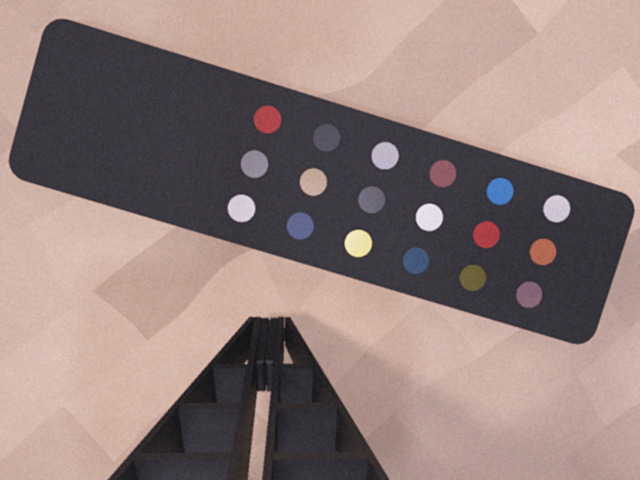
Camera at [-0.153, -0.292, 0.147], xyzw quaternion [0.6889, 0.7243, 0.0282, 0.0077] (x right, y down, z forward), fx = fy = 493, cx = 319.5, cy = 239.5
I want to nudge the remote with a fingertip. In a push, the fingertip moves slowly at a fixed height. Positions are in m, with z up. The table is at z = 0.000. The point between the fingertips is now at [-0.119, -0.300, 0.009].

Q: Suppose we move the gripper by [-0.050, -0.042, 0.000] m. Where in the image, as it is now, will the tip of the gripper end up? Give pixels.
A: [125, 143]

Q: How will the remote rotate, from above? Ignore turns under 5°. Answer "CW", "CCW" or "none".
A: CW

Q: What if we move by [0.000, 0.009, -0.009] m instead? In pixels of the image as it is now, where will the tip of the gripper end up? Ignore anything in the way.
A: [301, 325]
